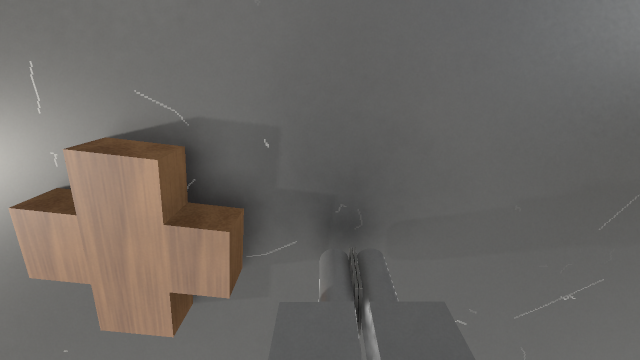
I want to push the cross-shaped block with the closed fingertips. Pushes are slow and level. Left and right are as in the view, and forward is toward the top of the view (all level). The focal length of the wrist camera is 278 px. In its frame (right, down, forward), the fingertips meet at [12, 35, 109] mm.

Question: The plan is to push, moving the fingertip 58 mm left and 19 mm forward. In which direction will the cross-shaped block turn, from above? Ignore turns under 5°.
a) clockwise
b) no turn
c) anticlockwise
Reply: c

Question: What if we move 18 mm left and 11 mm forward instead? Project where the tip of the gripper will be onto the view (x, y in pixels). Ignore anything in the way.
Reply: [303, 243]

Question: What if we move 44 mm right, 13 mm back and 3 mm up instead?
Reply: [462, 301]

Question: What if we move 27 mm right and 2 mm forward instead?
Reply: [421, 264]
